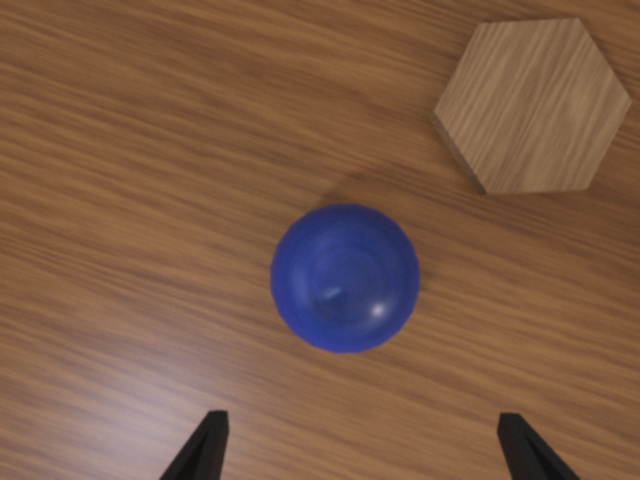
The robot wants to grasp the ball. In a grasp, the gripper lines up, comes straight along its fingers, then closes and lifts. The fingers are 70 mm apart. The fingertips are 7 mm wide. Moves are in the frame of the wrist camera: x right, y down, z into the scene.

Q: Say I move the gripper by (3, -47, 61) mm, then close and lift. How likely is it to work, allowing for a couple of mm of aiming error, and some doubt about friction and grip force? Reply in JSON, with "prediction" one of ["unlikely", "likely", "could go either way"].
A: {"prediction": "could go either way"}

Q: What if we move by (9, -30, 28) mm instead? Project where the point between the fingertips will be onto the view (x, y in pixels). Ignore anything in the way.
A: (385, 293)

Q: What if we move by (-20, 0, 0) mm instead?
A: (285, 421)

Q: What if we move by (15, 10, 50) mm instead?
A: (392, 400)

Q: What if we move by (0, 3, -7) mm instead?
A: (365, 442)
